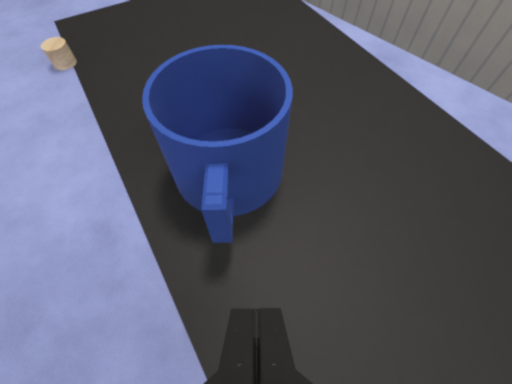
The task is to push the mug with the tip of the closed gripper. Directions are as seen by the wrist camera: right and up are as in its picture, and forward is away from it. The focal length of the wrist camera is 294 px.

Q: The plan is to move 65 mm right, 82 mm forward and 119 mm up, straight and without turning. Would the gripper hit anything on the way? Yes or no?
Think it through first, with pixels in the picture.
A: Path of the gripper's tip: (256, 332) to (351, 102)
Height above the table: 57 mm to 49 mm
Nothing is in the way.
Answer: No
